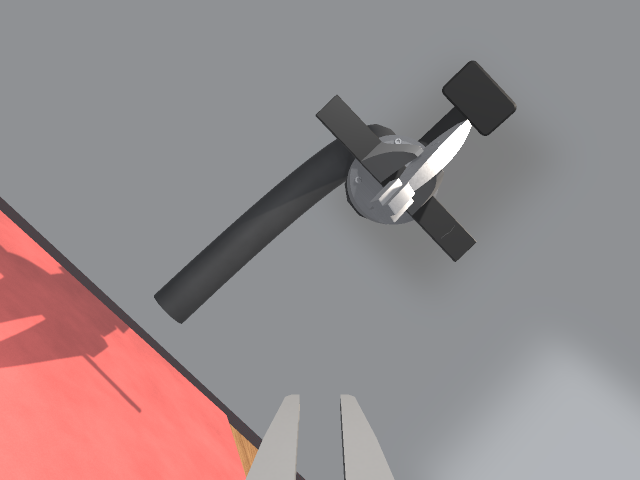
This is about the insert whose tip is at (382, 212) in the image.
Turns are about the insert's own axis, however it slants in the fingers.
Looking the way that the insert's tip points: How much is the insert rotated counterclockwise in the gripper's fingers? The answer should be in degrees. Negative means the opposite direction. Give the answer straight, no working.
15

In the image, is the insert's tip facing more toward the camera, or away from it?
Toward
